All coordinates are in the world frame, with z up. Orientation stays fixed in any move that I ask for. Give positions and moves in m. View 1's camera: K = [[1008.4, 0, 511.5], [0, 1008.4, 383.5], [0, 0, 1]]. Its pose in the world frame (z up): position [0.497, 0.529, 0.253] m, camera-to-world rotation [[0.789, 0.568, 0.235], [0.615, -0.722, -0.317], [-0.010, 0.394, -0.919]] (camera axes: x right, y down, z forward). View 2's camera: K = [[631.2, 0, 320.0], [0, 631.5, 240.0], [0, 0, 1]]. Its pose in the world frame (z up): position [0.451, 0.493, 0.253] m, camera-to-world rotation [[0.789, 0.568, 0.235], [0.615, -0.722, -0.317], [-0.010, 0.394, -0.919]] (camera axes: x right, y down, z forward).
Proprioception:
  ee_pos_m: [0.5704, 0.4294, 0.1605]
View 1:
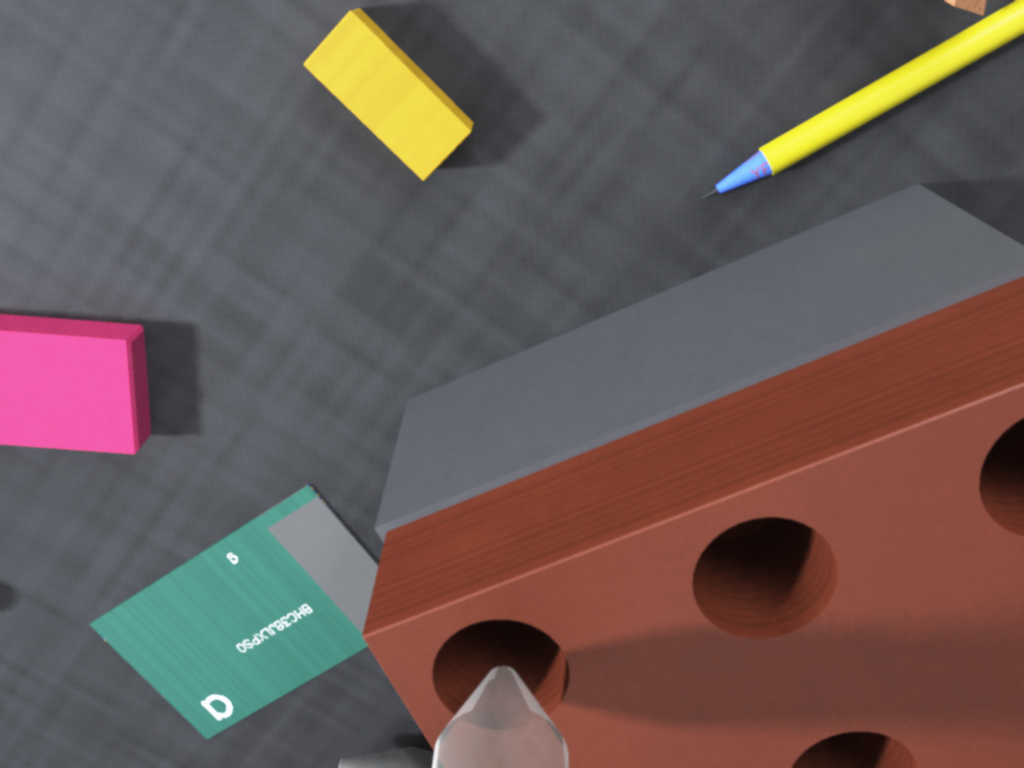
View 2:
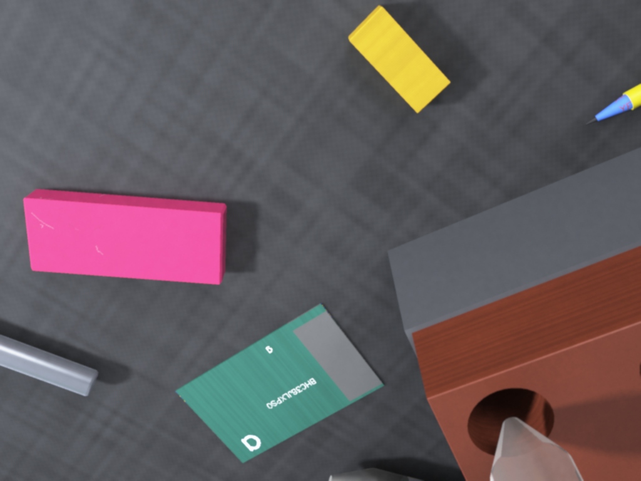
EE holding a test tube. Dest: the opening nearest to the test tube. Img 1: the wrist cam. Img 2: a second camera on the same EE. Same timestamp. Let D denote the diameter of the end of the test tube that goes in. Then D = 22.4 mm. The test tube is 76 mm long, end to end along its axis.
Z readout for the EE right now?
0.1605
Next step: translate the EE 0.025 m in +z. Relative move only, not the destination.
[0.0000, 0.0000, 0.0250]
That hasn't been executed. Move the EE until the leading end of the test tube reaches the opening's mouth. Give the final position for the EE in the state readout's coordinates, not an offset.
[0.5699, 0.4295, 0.1603]
